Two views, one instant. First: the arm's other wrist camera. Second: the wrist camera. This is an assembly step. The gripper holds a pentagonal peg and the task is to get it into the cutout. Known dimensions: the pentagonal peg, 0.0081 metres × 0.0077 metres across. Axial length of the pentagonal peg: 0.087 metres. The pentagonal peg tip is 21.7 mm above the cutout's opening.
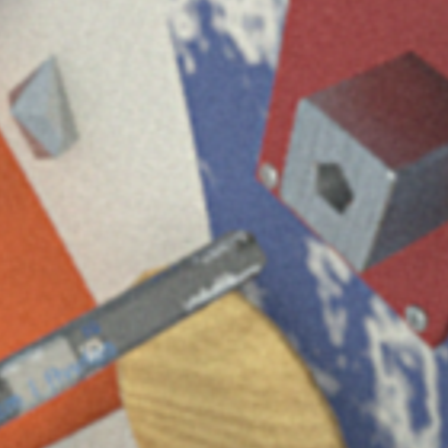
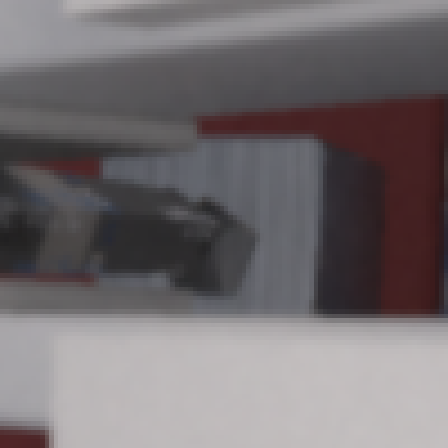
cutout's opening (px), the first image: [331, 187]
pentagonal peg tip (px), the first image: [250, 250]
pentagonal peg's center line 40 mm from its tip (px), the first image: [35, 374]
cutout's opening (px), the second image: [204, 251]
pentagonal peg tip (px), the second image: [174, 236]
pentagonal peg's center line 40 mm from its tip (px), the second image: [22, 227]
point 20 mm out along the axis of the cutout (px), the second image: [139, 240]
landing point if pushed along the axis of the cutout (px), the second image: [241, 248]
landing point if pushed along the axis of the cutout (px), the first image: [347, 199]
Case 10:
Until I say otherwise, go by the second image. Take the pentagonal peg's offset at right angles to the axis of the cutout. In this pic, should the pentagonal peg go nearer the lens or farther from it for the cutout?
Farther
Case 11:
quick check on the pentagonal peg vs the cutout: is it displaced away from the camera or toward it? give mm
toward the camera, 4 mm
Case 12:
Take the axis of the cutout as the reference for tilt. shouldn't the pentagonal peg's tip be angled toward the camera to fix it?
yes
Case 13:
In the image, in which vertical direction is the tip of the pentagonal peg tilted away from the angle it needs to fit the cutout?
Up
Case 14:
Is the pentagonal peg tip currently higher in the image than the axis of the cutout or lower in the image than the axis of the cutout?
higher
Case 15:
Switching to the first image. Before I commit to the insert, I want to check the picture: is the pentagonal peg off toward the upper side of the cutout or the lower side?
It's off toward the lower side in the picture.
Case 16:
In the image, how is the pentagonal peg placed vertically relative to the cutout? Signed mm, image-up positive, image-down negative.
-3 mm
